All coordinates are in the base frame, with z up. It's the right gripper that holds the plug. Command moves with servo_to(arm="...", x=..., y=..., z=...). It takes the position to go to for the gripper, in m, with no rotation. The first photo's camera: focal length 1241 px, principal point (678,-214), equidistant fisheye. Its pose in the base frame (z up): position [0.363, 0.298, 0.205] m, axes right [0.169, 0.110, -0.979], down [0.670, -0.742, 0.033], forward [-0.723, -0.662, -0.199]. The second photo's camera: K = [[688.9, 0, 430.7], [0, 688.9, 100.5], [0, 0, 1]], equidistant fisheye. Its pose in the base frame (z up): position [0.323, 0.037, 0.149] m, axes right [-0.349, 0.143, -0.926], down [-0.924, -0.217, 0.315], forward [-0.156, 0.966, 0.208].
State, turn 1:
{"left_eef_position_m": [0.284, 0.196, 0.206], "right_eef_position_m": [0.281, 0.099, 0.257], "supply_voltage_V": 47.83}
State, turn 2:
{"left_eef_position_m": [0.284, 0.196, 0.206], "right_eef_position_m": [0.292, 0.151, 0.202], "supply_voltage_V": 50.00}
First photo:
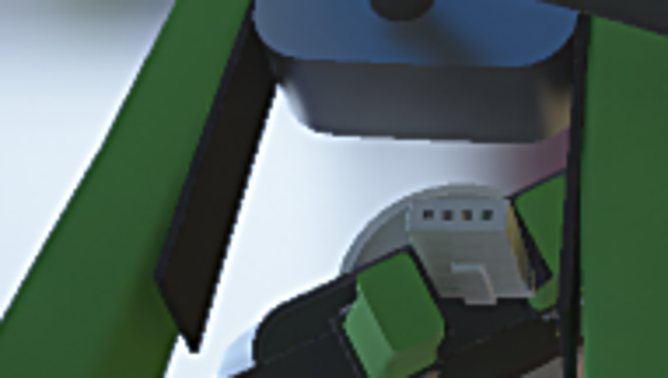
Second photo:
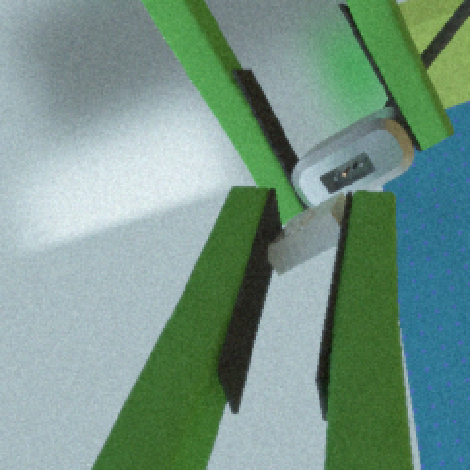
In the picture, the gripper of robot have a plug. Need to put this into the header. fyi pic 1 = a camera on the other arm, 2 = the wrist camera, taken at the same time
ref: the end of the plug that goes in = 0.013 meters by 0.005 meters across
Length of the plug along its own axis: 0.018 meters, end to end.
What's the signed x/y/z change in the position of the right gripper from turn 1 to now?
[0.011, 0.052, -0.055]
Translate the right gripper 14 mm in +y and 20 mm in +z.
servo_to(arm="right", x=0.292, y=0.165, z=0.222)
